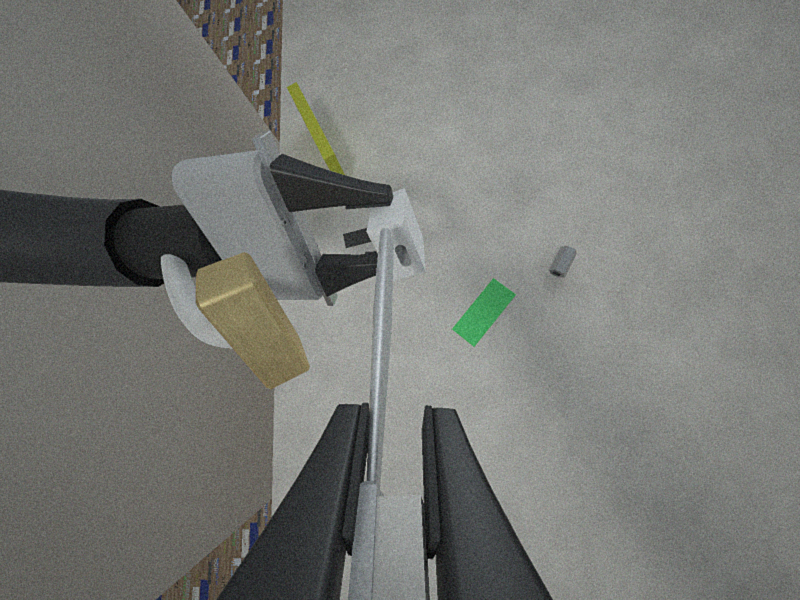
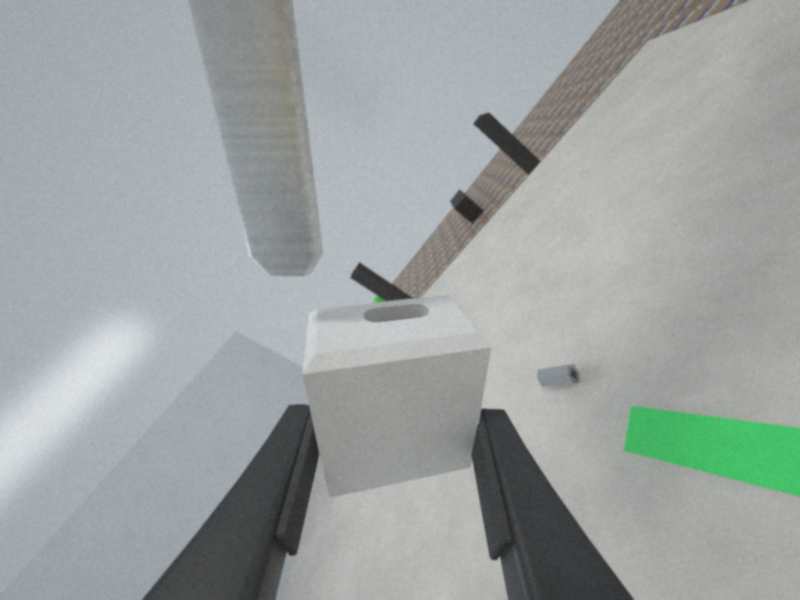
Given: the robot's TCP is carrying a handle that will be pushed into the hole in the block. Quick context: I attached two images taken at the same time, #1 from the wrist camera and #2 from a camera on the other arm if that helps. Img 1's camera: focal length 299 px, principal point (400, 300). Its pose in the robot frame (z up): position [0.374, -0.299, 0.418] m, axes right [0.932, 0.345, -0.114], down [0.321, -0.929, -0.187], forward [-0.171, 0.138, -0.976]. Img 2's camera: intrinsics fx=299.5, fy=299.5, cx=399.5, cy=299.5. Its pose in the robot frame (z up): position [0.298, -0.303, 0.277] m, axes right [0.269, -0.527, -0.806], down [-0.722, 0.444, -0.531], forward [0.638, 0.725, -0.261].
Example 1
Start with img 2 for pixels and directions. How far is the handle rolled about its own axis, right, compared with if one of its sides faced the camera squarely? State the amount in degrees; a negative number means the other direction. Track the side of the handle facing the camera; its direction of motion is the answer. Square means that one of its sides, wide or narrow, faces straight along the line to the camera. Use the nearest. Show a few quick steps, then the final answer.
Across its leading end, its midline runs from (269, 273) to (311, 273)
Square to the camera, that would run from (267, 276) to (311, 270)
So it's rolled about 22° left
=> -22
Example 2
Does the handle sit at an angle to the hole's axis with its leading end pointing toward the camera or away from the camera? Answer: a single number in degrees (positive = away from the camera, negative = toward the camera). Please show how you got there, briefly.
Leading end at (290, 273)
30 mm back along its center line: (256, 85)
If it were straight, that would be at (252, 85)
The difference has a component of 0.8 px away from the camera
At about 1.79 px/mm, that's 0.8 / 1.79 = 0.4 mm
Its rear end leans asin(0.4 / 30) = 1° that way, so its leading end points toward the camera
=> -1
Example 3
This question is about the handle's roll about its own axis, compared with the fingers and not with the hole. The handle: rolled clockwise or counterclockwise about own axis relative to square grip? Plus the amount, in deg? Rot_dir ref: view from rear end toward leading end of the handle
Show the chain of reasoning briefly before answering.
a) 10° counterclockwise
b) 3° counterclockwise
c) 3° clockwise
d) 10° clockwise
Across its leading end, its midline runs from (269, 273) to (311, 273)
Square in the fingers, that would run from (271, 271) to (309, 274)
So it's rolled about 10° counterclockwise
=> a
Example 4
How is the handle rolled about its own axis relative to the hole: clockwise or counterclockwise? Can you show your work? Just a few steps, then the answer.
Across its leading end, its midline runs from (269, 273) to (311, 273)
Matched to the hole, that would run from (268, 274) to (311, 271)
So it's rolled about 12° clockwise
=> clockwise
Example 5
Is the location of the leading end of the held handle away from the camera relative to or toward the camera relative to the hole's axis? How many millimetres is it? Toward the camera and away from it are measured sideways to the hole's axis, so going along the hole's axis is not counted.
toward, 0.4 mm
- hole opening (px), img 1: (403, 256)
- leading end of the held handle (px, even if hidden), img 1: (387, 236)
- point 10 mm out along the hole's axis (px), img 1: (403, 266)
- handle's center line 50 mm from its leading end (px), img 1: (383, 307)
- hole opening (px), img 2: (396, 312)
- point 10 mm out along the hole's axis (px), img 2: (395, 272)
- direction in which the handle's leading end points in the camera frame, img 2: [0.00, 0.89, 0.46]
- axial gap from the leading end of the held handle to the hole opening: 11.9 mm
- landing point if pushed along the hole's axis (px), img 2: (300, 324)
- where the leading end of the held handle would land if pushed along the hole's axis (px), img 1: (388, 224)
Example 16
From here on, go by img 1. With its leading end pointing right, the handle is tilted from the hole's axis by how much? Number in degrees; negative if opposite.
-1
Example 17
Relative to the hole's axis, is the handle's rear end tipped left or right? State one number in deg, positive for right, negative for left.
1
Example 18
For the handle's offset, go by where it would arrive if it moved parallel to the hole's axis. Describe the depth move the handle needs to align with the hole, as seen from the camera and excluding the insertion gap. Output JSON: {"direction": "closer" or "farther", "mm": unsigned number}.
{"direction": "farther", "mm": 19.1}
